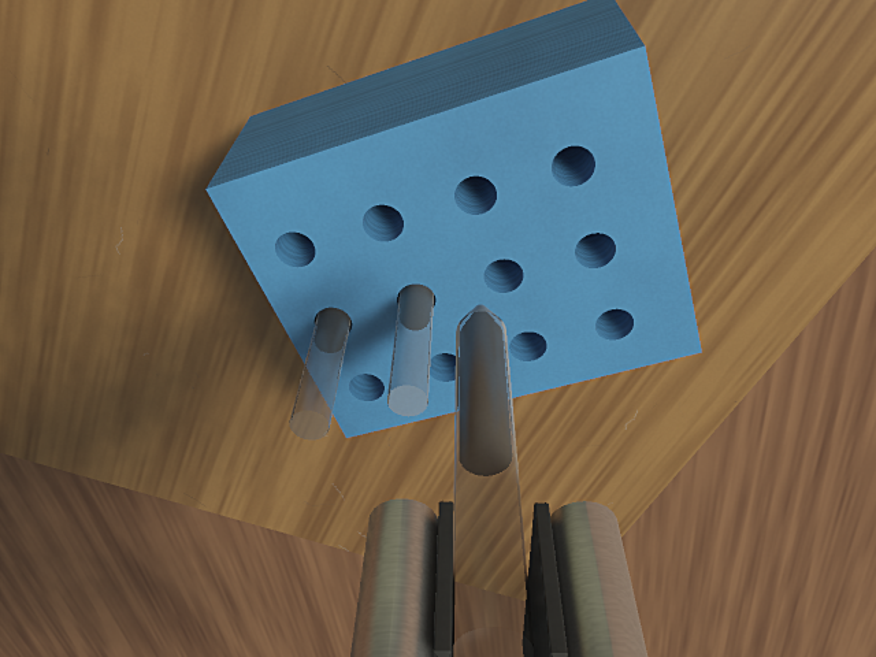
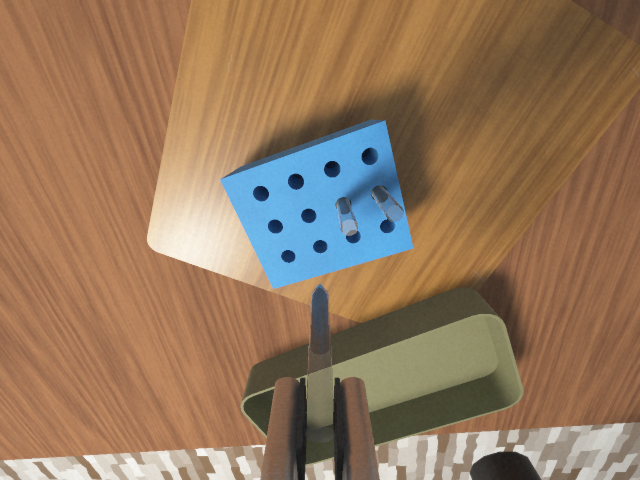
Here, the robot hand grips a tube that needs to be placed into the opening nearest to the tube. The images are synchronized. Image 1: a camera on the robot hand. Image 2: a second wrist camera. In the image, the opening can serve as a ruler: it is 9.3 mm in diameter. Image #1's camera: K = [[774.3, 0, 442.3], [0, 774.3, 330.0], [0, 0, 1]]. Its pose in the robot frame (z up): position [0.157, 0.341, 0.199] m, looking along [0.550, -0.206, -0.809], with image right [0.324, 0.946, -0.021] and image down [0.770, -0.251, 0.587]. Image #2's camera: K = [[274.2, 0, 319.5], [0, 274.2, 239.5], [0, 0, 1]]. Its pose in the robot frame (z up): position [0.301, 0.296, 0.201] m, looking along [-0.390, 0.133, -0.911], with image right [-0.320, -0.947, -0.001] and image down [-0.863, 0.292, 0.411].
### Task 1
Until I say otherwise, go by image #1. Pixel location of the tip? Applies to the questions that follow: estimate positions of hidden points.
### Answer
[480, 309]
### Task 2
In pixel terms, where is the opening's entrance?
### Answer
[475, 195]
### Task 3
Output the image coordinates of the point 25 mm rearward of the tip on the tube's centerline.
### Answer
[483, 398]
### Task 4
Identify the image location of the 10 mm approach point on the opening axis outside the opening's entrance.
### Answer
[476, 217]
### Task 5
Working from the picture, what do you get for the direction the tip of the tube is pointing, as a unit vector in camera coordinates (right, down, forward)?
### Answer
[0.02, -0.54, 0.84]
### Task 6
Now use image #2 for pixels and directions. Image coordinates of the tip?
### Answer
[320, 285]
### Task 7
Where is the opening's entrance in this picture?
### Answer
[320, 246]
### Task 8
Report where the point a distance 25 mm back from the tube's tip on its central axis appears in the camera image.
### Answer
[320, 323]
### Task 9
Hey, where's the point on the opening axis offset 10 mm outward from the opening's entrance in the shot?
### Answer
[320, 253]
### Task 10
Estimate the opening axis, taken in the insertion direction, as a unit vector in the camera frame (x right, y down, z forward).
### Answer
[0.00, -0.41, 0.91]
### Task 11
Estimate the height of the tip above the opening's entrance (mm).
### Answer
44
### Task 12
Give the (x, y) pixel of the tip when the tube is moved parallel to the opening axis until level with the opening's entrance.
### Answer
[320, 246]
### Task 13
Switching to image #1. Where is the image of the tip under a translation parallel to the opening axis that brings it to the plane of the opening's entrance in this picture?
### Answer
[476, 195]
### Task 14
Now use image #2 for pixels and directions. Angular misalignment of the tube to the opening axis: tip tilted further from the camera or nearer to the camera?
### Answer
Nearer
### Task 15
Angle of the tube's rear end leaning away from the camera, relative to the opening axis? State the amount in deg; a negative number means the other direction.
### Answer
+3
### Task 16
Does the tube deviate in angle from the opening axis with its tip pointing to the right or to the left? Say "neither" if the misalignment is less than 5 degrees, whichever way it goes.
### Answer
neither
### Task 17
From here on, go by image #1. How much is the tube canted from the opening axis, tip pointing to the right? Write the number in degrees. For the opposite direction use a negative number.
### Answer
0
